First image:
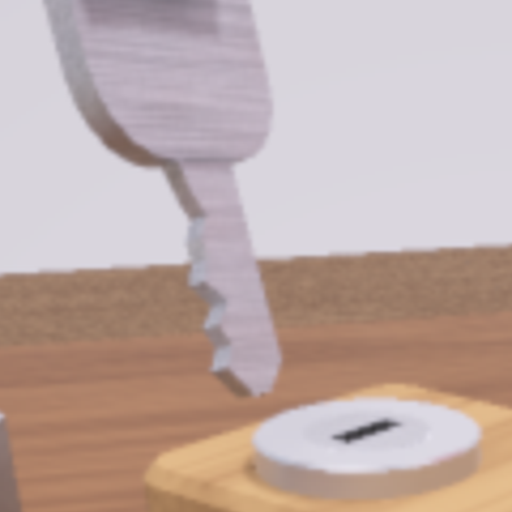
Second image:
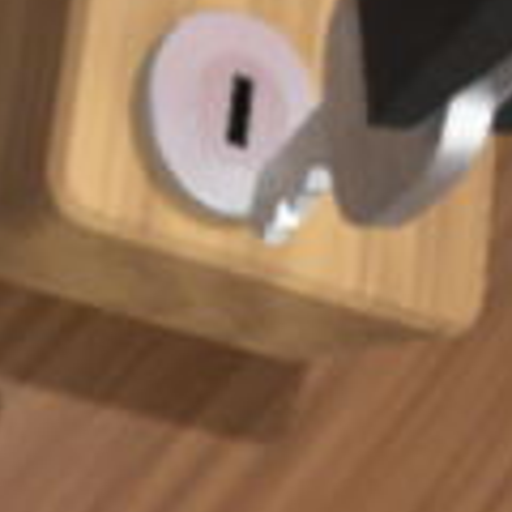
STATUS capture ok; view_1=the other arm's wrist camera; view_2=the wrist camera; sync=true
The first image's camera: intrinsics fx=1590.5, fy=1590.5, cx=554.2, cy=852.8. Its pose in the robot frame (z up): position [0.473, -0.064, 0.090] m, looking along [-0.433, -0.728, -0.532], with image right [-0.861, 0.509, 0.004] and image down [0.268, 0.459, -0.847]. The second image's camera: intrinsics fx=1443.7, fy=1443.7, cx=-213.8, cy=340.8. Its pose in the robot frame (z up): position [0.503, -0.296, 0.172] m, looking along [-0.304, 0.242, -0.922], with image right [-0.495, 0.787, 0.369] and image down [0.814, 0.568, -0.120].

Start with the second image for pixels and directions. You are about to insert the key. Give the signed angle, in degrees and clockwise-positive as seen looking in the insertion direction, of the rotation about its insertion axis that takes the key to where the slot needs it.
+7°
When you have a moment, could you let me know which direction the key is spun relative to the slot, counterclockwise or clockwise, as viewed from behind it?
Counterclockwise
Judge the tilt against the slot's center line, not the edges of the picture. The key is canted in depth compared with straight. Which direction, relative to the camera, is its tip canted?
Away from the camera
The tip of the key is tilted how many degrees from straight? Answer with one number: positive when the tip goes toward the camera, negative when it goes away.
-15°
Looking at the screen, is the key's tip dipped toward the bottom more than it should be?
Yes
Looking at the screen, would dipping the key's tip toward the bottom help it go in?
No
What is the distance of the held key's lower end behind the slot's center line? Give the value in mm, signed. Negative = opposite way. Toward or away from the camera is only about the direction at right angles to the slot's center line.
-8.8
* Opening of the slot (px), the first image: (367, 431)
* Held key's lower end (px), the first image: (253, 395)
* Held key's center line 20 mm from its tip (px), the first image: (201, 194)
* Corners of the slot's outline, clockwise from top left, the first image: (328, 438), (384, 419), (404, 424), (348, 443)
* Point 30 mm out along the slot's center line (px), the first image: (349, 142)
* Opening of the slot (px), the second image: (239, 111)
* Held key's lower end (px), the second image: (261, 219)
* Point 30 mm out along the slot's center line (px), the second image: (434, 32)
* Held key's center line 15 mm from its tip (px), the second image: (312, 166)
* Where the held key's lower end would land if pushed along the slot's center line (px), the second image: (219, 231)
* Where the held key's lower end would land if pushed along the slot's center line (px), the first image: (260, 464)
